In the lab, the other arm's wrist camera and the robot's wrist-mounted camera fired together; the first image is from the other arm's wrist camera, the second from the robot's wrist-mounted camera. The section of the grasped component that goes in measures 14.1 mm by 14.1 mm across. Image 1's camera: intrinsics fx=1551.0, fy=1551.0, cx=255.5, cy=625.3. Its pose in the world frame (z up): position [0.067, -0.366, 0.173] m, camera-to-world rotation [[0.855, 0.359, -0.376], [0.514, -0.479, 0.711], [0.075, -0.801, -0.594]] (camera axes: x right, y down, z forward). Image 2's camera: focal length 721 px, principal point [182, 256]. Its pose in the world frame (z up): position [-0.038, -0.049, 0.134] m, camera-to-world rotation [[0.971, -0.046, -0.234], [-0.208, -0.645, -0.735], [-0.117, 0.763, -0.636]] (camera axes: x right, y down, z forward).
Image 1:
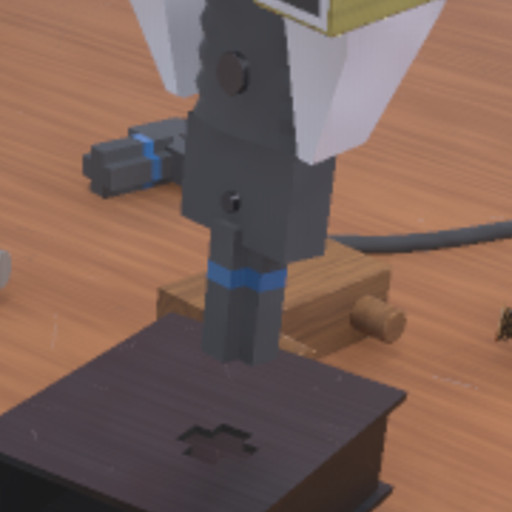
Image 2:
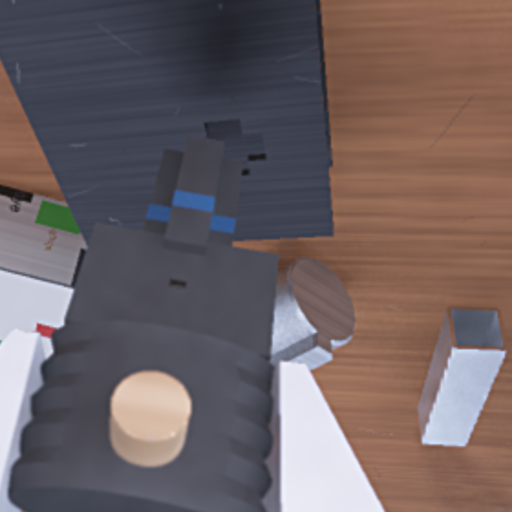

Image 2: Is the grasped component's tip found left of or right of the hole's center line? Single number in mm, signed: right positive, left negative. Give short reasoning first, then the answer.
Leading end at [201, 168], hole at [227, 149]
Gap along the axis ≈ 15.3 mm
Pushed straight in, it lands at [209, 113]
Its miss has a component of 22.5 px left
Scale that way ≈ 5.09 px/mm
Offset = 22.5 / 5.09 = 4.4 mm
=> -4.4
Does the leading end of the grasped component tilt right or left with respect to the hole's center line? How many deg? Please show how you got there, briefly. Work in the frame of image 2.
Leading end at [201, 168]
50 mm back along its center line: [153, 411]
If it were straight, that would be at [164, 423]
The difference has a component of 11.5 px left
At about 7.51 px/mm, that's 11.5 / 7.51 = 1.5 mm
Its back end leans asin(1.5 / 50) = 2° that way, so its leading end points right
=> Right, 2°
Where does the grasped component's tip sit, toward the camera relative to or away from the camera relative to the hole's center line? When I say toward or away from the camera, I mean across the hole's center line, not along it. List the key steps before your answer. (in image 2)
Image 2: leading end at [201, 168], hole at [227, 149]
Image 1: leading end at [239, 350], hole at [217, 443]
Let g be the gap along the axis, d the offset away from image 2's camera, and s the offset to the right in image 2
s ≈ -4.4 mm
In image 2 it looks 3.8 mm out along the axis: 0.67 g + 0.75 d + 0.02 s = 3.8
In image 1 it looks 17.8 mm out along the axis: 0.87 g - 0.35 d - 0.36 s = 17.8
Solving: g = 15.2 mm, d = -8.4 mm
=> Toward
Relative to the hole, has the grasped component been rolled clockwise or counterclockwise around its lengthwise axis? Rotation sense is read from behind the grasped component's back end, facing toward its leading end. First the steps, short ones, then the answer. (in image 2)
Across its leading end, its midline runs from [165, 162] to [238, 174]
Matched to the hole, that would run from [165, 170] to [238, 166]
So it's rolled about 17° clockwise
=> Clockwise
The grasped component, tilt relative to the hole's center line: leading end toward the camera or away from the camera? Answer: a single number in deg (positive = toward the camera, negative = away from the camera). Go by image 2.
-3
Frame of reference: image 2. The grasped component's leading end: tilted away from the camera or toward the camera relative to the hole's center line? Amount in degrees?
Away, 3°
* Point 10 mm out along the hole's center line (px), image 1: [220, 397]
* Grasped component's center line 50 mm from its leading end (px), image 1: [265, 79]
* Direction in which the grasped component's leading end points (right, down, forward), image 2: [0.14, -0.72, 0.68]
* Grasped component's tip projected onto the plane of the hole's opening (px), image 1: [234, 421]
